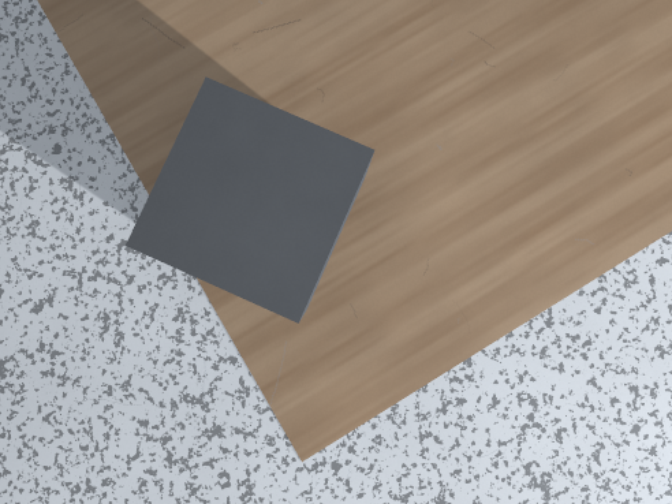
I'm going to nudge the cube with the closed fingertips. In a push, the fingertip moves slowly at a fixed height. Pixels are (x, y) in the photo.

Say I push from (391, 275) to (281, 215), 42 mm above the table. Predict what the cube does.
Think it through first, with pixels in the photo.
In the photo, it goes mostly left.
The center of mass is at (262, 206). Projected to the push's height, it's at (258, 203).
The push's line passes through the center of mass.
Pushing left, through the center of mass, slides it with almost no turn.
Answer: It slides along with almost no turn.
